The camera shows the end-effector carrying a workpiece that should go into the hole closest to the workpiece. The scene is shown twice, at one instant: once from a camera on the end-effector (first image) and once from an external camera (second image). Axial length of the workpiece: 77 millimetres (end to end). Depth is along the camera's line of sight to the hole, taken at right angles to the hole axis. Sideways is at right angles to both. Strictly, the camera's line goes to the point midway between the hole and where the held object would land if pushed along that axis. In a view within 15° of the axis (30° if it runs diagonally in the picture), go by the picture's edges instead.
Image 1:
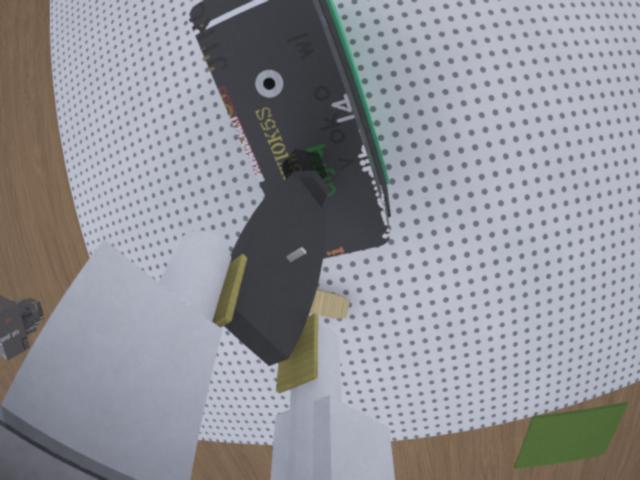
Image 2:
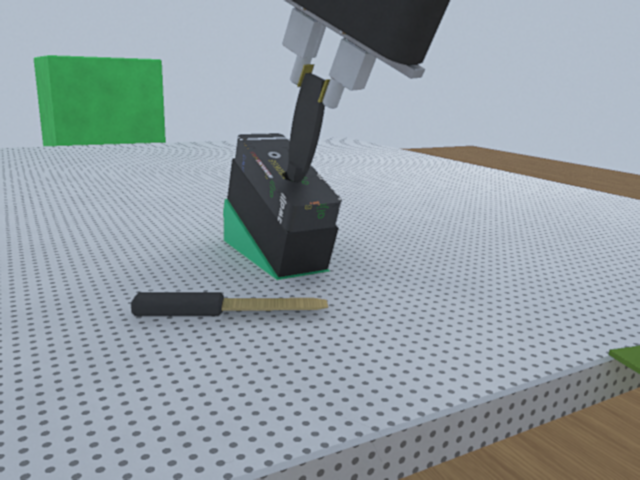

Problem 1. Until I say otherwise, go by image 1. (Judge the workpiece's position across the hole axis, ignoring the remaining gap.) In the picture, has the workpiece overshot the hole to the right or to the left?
It has overshot to the right.
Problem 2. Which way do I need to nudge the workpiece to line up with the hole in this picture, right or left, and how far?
Left, 3.5 mm
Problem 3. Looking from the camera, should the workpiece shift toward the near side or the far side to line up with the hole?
Near side
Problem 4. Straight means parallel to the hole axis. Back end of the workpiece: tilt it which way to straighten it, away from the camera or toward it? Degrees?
Away from the camera, 2°
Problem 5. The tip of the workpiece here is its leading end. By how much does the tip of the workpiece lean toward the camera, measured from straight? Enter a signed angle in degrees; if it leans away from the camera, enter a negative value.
-2°
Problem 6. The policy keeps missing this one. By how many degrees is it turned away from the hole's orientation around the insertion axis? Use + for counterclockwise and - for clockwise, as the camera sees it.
17°
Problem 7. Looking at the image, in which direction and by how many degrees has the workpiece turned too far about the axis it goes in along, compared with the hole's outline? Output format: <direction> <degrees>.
counterclockwise 17
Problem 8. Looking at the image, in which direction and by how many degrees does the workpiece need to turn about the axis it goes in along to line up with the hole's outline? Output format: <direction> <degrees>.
clockwise 17
